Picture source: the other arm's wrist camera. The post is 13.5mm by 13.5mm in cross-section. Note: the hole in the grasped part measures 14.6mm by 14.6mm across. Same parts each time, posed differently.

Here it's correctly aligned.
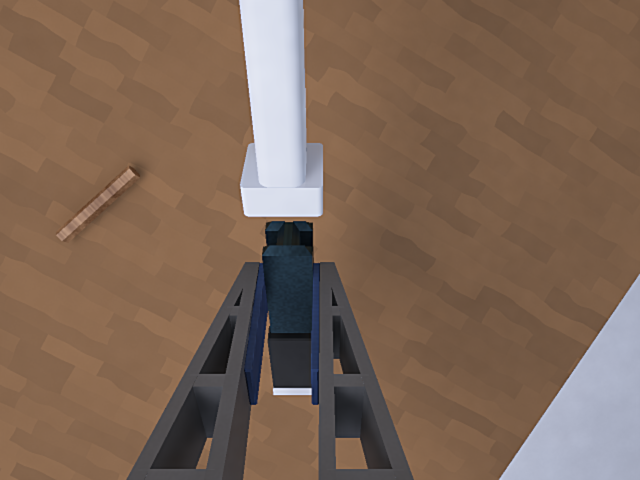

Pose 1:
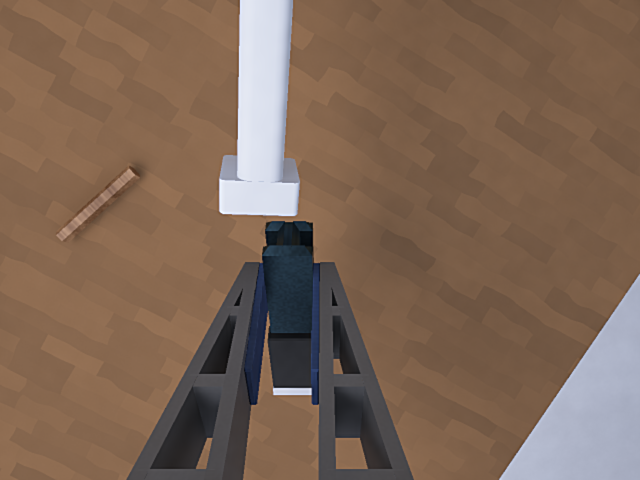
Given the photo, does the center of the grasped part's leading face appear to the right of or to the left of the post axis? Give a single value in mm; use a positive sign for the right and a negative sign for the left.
-7.0

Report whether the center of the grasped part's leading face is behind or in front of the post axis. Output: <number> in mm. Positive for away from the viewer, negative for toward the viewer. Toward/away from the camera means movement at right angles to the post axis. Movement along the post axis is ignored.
+2.3

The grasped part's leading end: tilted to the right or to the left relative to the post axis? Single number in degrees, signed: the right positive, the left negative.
-7

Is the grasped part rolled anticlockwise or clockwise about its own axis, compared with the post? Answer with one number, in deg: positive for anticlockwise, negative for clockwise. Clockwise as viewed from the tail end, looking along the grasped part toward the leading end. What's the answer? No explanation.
+6

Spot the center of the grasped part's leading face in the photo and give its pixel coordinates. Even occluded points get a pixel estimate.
(258, 200)

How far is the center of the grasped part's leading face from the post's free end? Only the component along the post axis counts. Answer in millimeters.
10.5 mm

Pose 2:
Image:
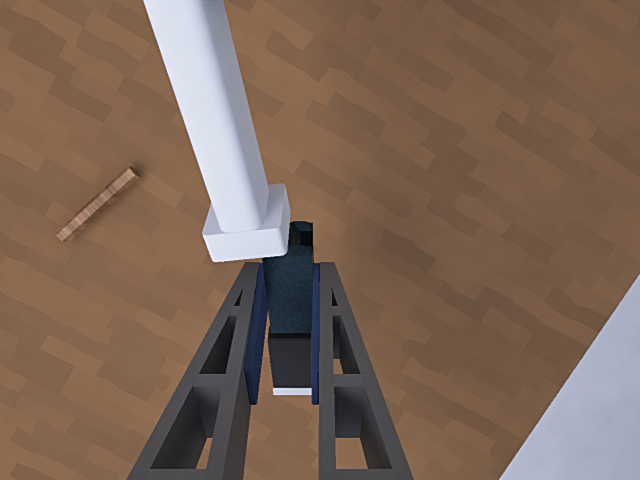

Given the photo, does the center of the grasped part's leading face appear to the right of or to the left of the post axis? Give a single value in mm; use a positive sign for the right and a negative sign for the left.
-9.3

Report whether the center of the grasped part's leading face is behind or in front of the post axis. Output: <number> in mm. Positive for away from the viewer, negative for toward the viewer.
-3.6

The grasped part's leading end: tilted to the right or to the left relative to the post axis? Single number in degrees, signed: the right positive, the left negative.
+7

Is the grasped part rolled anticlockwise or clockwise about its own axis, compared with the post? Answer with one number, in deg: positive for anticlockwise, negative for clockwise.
0

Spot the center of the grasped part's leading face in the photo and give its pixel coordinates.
(253, 235)

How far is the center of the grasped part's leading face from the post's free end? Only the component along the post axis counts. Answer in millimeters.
3.9 mm

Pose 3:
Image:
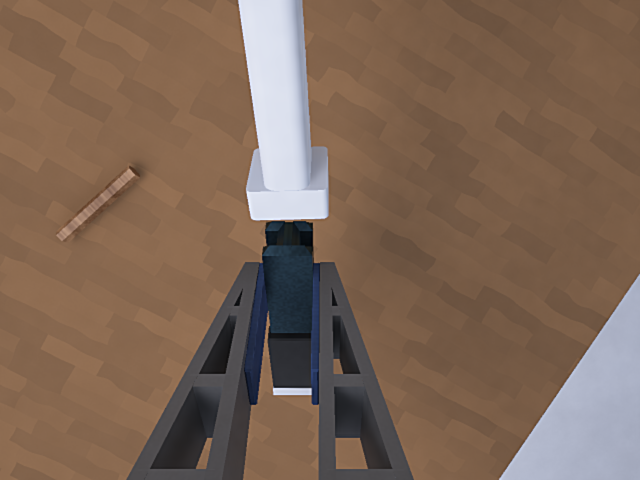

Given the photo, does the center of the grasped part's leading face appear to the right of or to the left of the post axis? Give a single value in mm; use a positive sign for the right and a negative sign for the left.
+1.5

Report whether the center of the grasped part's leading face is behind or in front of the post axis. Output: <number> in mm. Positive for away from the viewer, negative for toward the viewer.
+0.4

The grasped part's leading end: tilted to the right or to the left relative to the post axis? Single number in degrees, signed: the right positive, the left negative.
+2

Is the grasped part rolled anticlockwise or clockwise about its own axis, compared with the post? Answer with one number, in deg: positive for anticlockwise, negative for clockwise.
0

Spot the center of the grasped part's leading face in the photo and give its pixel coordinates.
(291, 196)

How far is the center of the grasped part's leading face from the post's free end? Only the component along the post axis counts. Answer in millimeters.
12.5 mm

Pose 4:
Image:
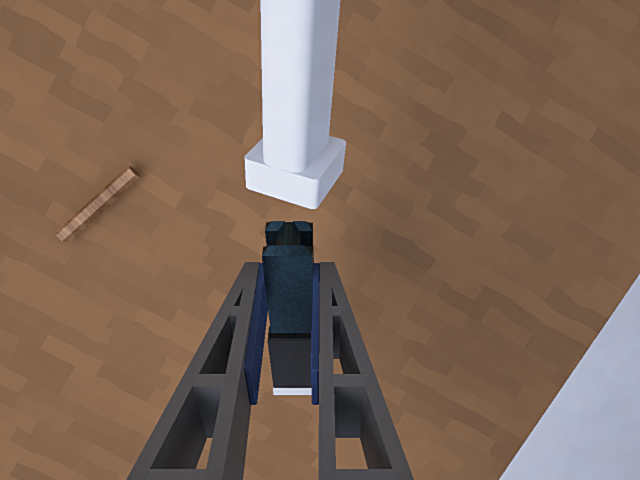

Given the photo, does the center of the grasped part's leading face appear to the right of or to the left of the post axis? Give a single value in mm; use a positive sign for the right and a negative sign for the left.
+2.8

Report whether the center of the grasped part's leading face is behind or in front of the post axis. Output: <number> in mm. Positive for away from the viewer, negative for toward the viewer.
+1.6

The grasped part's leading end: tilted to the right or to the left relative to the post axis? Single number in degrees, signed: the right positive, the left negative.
-4

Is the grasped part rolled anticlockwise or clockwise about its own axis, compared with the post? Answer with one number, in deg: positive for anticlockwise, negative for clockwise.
-23

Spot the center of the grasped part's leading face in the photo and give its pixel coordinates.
(295, 178)

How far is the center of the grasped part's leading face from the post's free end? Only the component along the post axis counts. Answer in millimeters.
17.1 mm
